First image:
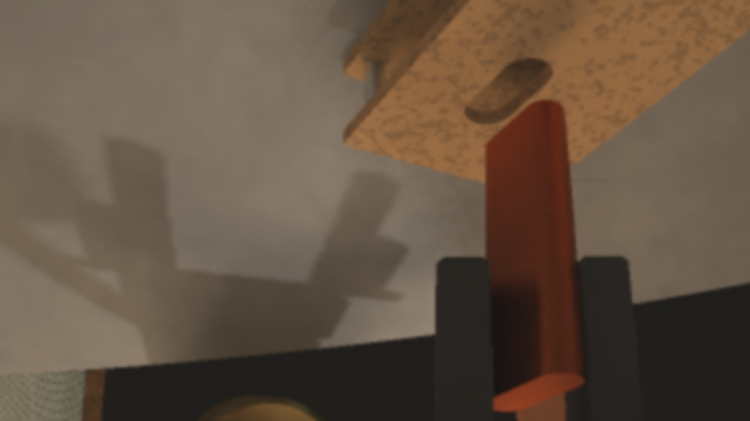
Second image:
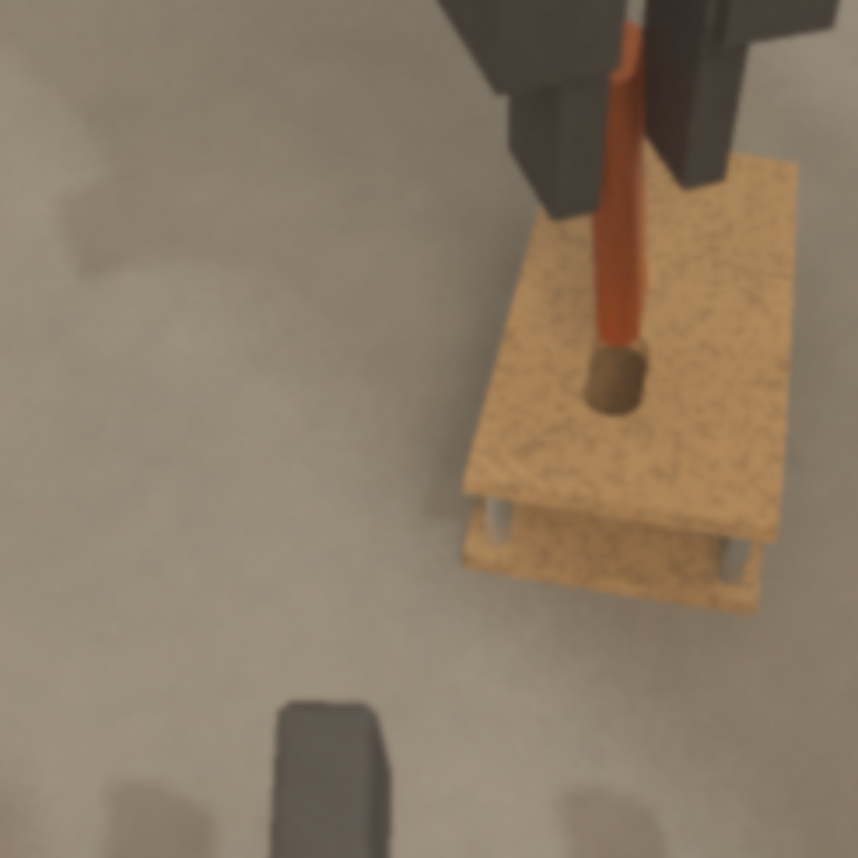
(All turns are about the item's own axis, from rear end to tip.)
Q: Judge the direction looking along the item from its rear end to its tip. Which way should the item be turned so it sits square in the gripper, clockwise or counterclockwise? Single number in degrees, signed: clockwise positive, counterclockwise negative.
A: -31
